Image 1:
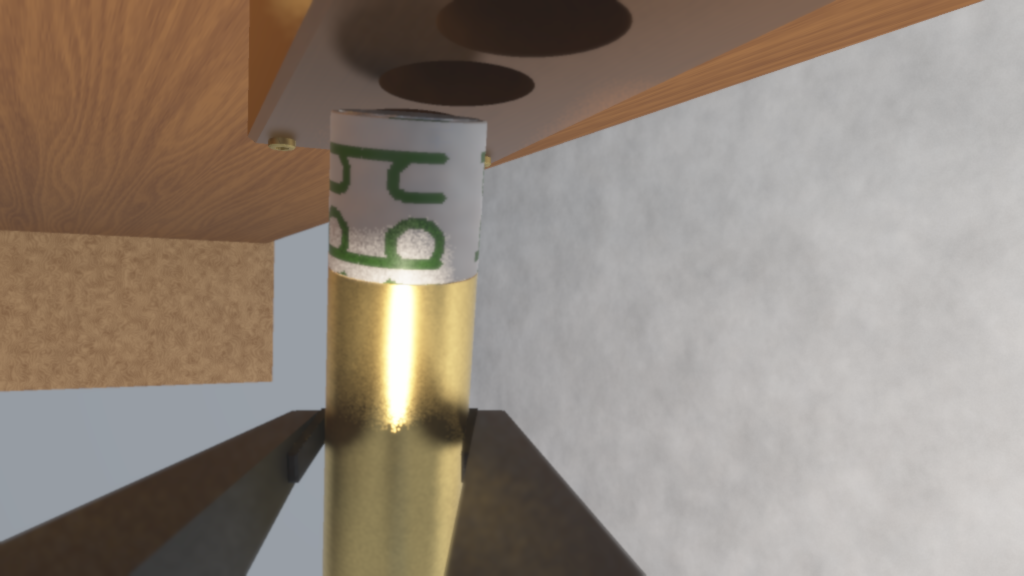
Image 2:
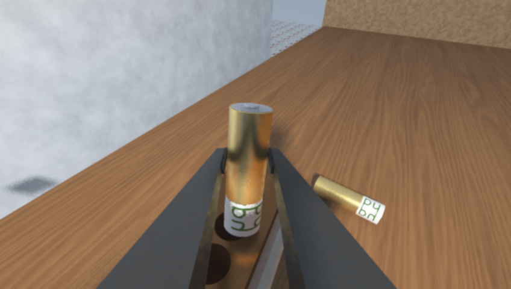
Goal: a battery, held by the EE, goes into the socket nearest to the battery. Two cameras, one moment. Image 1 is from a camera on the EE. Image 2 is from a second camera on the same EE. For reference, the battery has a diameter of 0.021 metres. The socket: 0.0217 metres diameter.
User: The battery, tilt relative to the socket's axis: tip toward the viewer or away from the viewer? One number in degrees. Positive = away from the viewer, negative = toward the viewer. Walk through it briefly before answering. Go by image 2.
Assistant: If it were straight, the battery would be seen about 33° from end-on
It's seen about 49° from end-on
Its rear end leans 49 - 33 = 16° away from the viewer, so its tip points toward the viewer
=> -16
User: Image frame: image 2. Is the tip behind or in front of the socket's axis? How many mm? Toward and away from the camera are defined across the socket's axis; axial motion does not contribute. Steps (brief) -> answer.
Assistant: Image 2: tip at (241, 224), socket at (231, 224)
Image 1: tip at (410, 114), socket at (457, 85)
Let g be the gap along the axis, d the offset away from image 2's camera, and s the offset to the right in image 2
s ≈ 5.9 mm
In image 2 it looks -0.3 mm out along the axis: 0.55 g + 0.84 d - 0.03 s = -0.3
In image 1 it looks 3.9 mm out along the axis: 0.96 g + 0.28 d + 0.04 s = 3.9
Solving: g = 4.8 mm, d = -3.3 mm
=> In front, 3.3 mm
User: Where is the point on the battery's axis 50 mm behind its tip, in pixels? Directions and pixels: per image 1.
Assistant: (396, 453)
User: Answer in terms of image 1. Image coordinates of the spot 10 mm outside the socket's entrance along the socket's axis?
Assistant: (456, 156)
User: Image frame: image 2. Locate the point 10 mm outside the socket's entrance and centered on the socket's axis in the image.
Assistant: (231, 214)
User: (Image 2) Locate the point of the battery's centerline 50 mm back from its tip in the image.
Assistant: (248, 145)
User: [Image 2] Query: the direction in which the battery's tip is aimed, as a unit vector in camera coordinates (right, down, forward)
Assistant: [-0.09, 0.92, 0.37]
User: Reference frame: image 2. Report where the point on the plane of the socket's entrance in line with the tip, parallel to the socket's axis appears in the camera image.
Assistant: (241, 228)
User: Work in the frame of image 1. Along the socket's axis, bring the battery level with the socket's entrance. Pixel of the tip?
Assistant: (410, 79)
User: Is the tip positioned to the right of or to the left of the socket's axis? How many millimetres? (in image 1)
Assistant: Left, 6.4 mm
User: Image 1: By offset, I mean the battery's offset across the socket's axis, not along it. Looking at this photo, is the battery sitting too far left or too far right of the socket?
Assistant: It's sitting too far left.
